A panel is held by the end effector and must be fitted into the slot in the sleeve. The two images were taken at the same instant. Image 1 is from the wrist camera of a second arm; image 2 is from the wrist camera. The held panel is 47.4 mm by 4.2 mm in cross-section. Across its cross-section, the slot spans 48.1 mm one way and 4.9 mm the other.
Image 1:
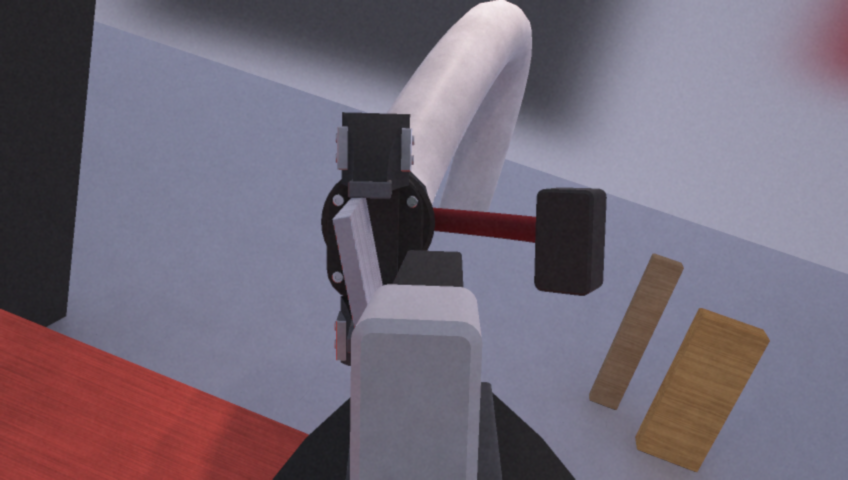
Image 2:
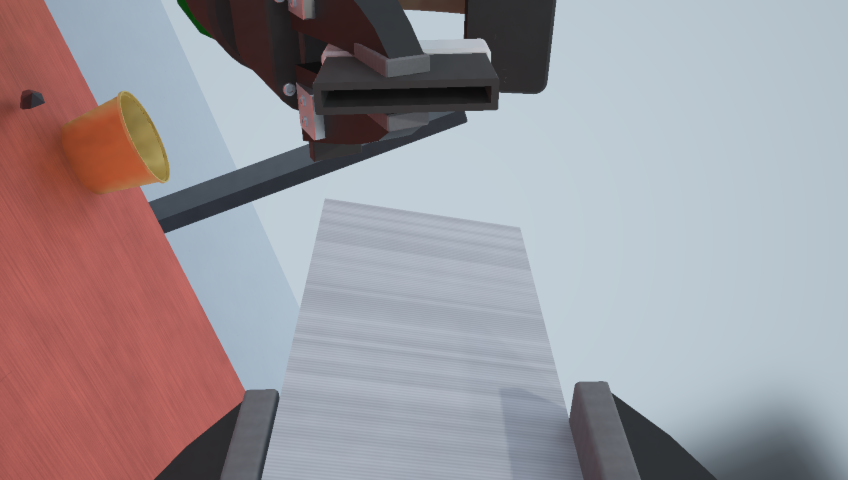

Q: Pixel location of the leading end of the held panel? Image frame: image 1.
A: (360, 315)
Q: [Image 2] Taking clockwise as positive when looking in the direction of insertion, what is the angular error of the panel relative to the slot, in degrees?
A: 12°
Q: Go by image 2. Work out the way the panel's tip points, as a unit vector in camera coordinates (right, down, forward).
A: [-0.01, -0.56, 0.83]
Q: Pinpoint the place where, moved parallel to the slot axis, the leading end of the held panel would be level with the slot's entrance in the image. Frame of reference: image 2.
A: (419, 157)
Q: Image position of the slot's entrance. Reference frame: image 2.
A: (406, 96)
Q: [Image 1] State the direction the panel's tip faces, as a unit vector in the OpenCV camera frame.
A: [0.05, 0.14, -0.99]
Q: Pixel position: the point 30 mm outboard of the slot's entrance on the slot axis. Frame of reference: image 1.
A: (436, 345)
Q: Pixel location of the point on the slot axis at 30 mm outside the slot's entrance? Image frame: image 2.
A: (406, 131)
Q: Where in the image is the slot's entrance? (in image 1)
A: (430, 399)
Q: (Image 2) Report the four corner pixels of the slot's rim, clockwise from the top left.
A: (320, 90), (491, 86), (491, 103), (322, 107)
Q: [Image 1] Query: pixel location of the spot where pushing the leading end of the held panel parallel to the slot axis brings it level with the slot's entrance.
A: (325, 377)
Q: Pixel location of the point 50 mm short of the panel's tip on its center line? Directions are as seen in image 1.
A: (368, 274)
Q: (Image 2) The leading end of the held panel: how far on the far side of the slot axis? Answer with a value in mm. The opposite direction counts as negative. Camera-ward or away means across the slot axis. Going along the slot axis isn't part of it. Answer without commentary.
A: 18
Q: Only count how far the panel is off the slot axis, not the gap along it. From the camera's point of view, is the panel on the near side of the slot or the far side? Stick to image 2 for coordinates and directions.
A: The far side.
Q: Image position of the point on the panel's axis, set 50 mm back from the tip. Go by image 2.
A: (426, 372)
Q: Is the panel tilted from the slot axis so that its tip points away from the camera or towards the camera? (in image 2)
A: Towards
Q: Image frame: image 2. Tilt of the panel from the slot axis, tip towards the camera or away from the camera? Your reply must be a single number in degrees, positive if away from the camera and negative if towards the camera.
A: -6
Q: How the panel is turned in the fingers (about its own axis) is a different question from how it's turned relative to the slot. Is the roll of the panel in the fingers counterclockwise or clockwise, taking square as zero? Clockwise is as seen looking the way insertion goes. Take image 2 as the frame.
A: Clockwise
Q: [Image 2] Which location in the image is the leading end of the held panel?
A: (422, 219)
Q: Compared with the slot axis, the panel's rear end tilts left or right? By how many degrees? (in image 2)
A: Left, 1°
